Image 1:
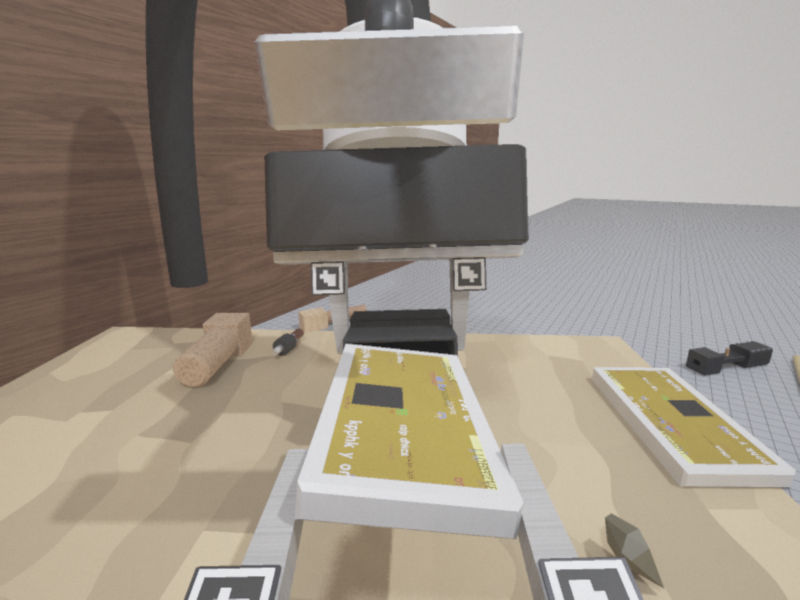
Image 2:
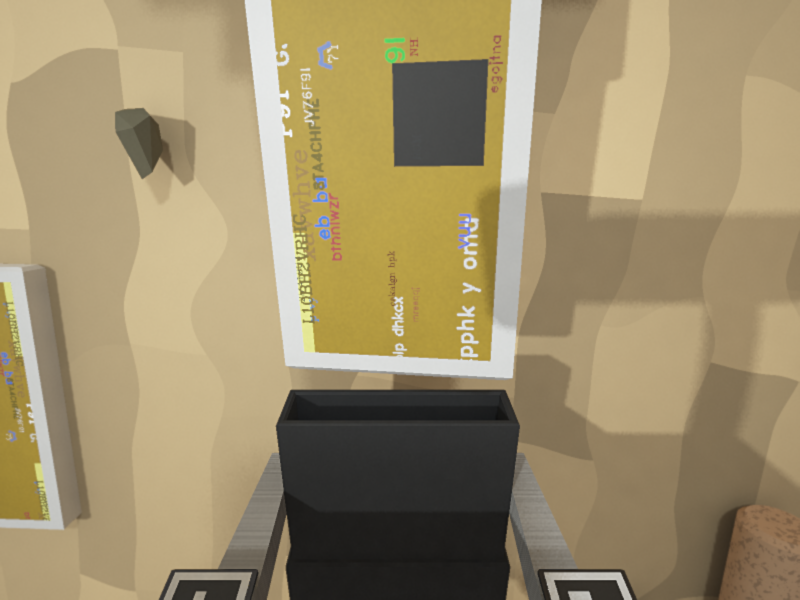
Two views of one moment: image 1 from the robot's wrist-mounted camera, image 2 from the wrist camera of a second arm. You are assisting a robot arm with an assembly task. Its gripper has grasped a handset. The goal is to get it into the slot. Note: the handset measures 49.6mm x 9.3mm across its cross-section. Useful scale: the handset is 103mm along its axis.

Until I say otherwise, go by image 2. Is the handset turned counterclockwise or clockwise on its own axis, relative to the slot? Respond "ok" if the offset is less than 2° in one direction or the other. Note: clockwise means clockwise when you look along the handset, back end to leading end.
clockwise

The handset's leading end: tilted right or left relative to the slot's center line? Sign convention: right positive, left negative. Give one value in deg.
1

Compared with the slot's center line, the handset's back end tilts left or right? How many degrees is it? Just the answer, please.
1° left

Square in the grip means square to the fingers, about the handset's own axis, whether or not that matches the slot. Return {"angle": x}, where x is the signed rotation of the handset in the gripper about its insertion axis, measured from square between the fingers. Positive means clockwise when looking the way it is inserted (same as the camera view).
{"angle": 8}

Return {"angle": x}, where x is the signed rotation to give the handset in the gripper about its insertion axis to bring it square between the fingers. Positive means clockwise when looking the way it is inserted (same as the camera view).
{"angle": -8}

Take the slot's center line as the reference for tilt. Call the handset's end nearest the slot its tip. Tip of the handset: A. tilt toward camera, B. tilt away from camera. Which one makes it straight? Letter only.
B

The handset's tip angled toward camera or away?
toward
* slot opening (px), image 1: (400, 352)
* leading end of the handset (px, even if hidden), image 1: (400, 358)
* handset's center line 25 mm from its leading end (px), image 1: (401, 379)
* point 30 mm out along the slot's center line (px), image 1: (400, 372)
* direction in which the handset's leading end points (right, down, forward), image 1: [-0.01, -0.18, 0.98]
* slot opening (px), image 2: (397, 405)
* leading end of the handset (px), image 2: (398, 366)
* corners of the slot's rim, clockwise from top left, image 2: (295, 393), (499, 393), (509, 419), (285, 419)
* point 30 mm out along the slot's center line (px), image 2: (397, 286)
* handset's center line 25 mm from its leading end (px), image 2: (396, 260)
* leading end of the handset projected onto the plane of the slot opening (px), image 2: (398, 405)
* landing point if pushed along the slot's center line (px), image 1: (400, 352)

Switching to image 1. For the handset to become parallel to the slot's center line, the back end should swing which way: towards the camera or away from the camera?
towards

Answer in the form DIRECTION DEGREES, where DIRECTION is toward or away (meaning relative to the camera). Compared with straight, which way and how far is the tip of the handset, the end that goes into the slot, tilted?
toward 3
